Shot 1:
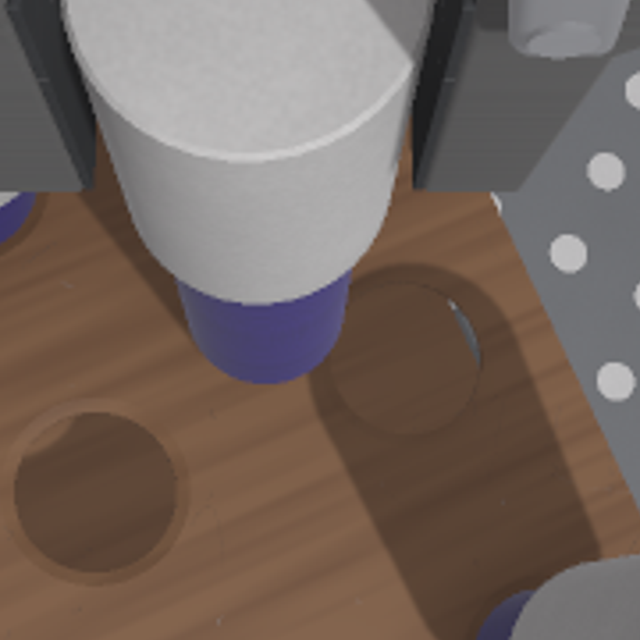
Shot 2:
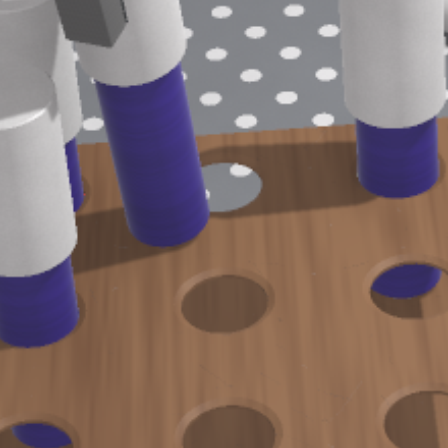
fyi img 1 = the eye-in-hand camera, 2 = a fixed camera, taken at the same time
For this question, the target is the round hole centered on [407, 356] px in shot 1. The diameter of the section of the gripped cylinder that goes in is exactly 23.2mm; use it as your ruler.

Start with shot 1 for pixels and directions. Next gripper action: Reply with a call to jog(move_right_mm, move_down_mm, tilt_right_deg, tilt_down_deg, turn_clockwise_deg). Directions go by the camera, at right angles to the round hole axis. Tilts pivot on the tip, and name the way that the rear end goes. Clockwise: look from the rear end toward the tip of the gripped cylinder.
jog(21.9, 6.1, 8, 0, 0)
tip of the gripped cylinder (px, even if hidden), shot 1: (265, 309)
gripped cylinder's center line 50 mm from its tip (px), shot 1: (260, 216)
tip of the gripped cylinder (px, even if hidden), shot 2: (169, 220)
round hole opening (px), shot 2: (220, 182)
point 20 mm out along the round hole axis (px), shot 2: (215, 127)
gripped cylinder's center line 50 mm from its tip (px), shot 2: (142, 93)
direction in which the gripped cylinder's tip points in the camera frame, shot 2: [0.10, 0.72, 0.69]
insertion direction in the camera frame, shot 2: [0.05, 0.80, 0.59]
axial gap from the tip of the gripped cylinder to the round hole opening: 1.5 mm
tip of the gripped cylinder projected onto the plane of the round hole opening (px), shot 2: (169, 225)
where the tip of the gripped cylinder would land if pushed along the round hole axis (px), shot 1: (264, 312)
